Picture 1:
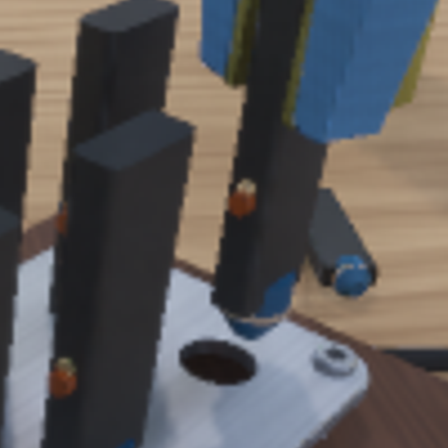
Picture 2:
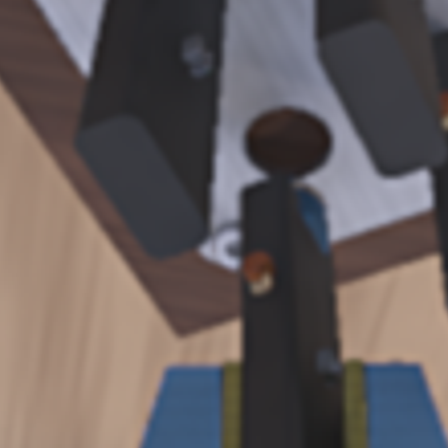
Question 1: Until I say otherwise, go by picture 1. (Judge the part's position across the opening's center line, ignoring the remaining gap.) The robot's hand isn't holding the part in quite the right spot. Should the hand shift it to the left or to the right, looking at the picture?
It should shift it to the left.
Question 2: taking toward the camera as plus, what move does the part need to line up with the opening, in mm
+2.2 mm
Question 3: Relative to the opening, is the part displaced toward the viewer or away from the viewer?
Away from the viewer
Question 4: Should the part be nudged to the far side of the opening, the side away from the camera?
No
